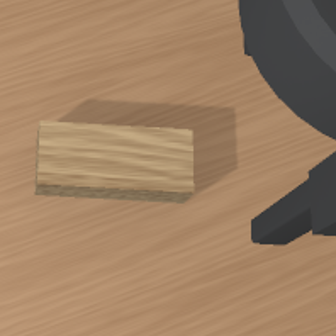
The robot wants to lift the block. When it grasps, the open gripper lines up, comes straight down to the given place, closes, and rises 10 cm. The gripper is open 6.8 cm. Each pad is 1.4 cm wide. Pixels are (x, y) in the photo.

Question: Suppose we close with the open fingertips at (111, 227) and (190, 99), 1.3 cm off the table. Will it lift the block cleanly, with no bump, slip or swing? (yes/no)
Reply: yes
